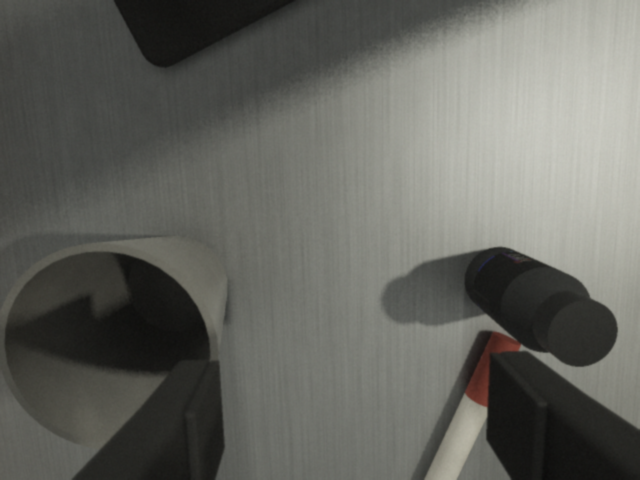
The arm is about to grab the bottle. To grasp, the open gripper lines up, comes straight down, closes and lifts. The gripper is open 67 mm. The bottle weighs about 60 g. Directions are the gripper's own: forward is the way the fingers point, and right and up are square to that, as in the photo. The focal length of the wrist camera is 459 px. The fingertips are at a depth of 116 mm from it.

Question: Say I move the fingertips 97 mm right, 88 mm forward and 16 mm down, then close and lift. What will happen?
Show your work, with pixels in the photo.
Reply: Open fingertips: (478, 327) and (625, 323)
Their height above the table: 59 mm
Way in: clear.
The fingers overlap it by 25 mm from their tips.
Width at the pads: 37 mm
Once gripped, the pads press on it about 25° from head-on.
Weight: about 60 g
Center of mass: (528, 298), 5 mm horizontally from the middle of where it's gripped
The pads can hold that.
Answer: It's held firmly, and lifts cleanly.
